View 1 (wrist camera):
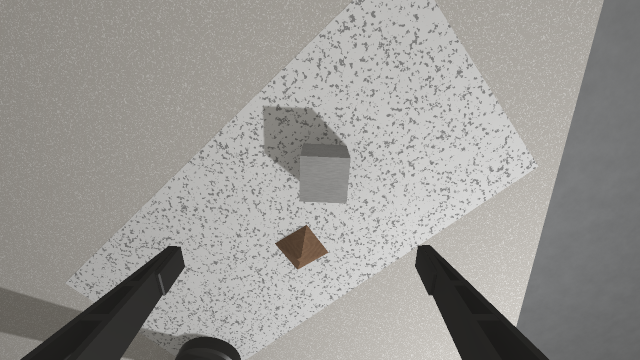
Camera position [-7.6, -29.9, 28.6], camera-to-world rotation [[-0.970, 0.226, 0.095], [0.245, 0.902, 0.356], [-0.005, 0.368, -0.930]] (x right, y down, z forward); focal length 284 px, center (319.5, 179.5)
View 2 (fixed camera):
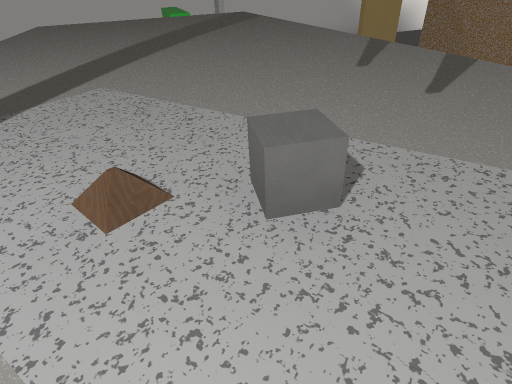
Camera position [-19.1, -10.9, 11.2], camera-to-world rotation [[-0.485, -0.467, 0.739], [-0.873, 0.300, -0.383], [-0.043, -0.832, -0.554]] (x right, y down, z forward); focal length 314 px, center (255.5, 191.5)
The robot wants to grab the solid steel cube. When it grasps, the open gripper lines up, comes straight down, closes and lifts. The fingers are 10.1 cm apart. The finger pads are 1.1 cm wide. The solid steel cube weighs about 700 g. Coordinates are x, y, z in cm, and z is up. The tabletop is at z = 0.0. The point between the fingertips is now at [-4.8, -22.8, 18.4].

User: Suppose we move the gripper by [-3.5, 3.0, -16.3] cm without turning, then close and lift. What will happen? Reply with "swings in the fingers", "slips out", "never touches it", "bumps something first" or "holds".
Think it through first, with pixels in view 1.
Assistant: Open fingertips: [303, 172] and [404, 171]
Their height above the table: 2.1 cm
Way in: a finger hits the solid steel cube at [299, 186].
Answer: bumps something first

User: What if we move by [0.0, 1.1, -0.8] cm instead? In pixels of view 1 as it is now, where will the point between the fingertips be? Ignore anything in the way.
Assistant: [306, 263]

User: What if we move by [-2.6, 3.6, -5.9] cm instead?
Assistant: [357, 236]

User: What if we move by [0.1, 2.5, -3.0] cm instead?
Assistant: [312, 259]

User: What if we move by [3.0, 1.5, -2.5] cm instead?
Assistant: [257, 260]

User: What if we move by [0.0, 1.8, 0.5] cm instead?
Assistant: [310, 295]

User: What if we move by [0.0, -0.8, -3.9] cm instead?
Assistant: [300, 200]

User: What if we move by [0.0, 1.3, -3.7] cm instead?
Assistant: [310, 234]
